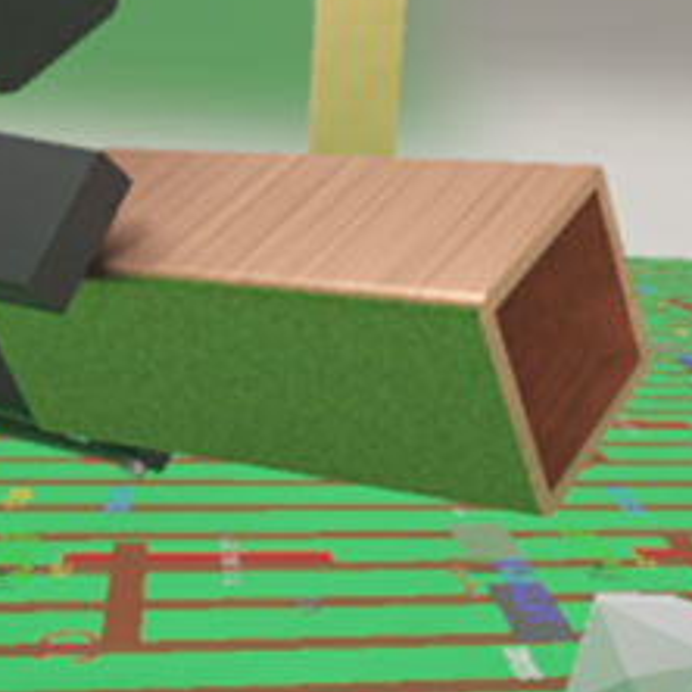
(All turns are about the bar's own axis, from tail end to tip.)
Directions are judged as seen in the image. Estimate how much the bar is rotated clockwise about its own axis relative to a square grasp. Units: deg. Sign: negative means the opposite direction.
27

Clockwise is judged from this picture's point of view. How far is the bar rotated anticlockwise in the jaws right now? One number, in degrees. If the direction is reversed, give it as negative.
-27

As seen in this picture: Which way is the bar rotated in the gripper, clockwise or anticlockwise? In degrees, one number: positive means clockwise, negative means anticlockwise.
27

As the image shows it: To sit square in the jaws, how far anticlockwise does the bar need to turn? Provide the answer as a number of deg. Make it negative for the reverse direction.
27
